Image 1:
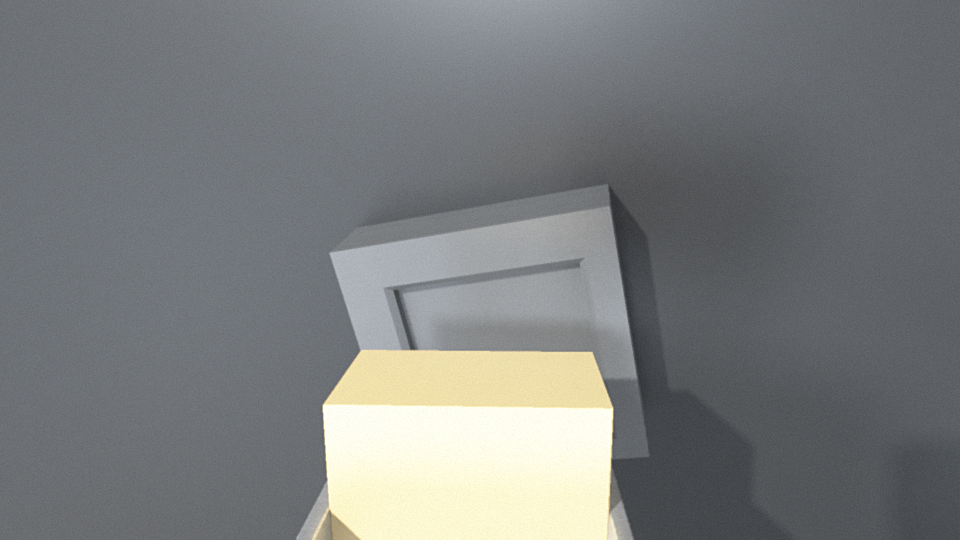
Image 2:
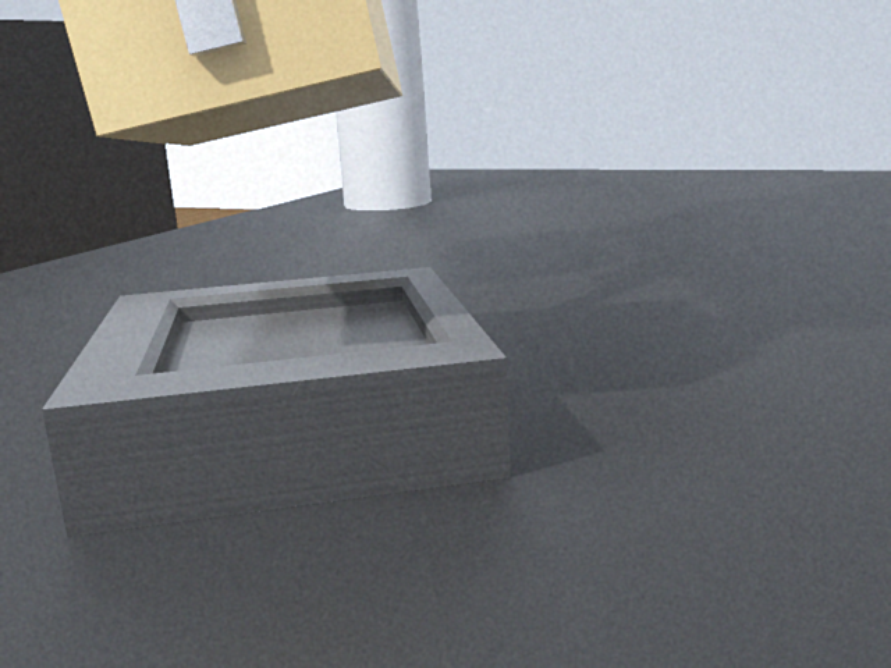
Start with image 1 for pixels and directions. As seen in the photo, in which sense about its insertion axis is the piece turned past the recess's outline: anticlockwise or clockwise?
clockwise

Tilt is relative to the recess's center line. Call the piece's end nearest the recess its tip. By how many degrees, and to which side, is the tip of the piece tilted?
4° to the left

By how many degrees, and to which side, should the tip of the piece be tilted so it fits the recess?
4° to the right

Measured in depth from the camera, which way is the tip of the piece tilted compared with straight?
Away from the camera
